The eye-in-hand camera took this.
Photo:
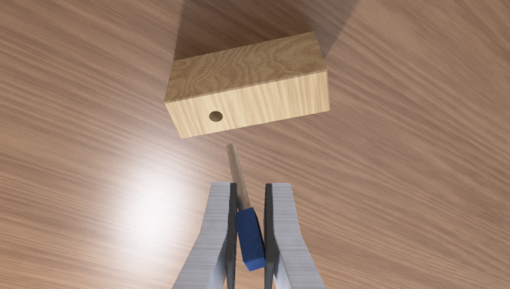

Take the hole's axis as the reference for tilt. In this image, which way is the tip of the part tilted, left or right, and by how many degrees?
Left, 8.8 degrees

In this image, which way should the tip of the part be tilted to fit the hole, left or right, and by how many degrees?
Right, 8.8 degrees

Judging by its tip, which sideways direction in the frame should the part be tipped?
Right

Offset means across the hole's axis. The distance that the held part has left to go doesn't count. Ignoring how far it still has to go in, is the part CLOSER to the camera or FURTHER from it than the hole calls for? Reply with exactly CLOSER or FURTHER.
CLOSER

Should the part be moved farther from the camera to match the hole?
Yes

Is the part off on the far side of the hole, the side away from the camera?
No

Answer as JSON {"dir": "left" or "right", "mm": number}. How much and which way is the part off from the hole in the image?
{"dir": "right", "mm": 7}
